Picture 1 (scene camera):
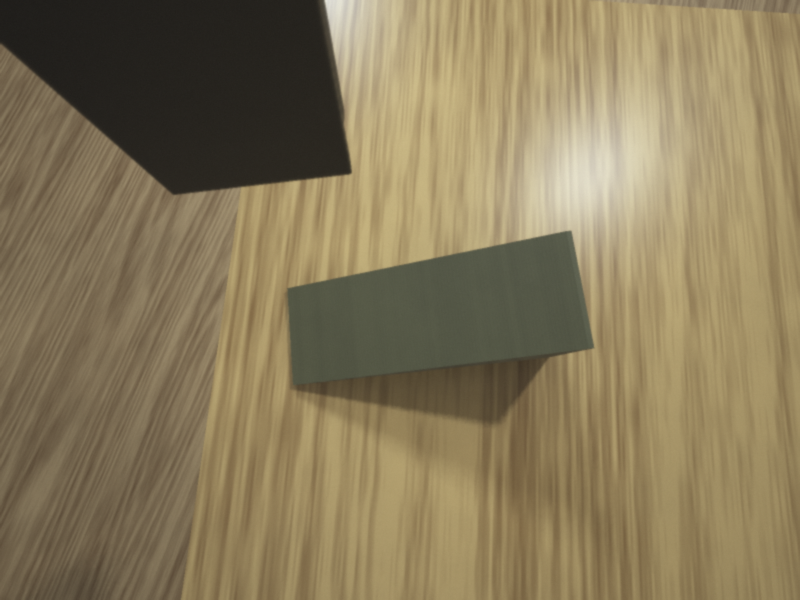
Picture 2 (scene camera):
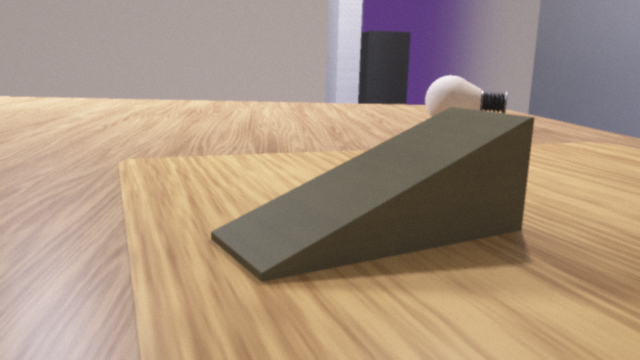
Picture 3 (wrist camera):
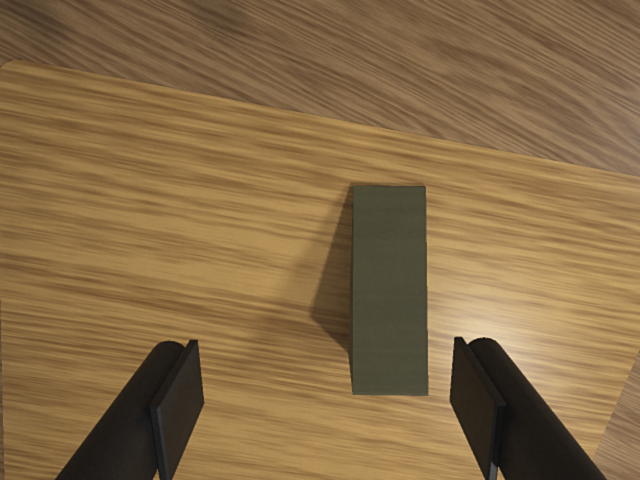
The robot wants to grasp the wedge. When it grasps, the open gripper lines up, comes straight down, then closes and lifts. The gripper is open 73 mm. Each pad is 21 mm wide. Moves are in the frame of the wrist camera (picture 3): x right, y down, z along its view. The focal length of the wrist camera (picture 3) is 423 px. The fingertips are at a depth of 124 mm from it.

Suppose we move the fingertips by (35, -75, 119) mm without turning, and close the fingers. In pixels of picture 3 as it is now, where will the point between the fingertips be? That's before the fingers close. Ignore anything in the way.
(384, 175)

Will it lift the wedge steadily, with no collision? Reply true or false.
false

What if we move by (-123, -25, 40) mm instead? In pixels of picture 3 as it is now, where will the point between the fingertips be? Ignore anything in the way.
(8, 272)

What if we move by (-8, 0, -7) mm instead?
(298, 378)
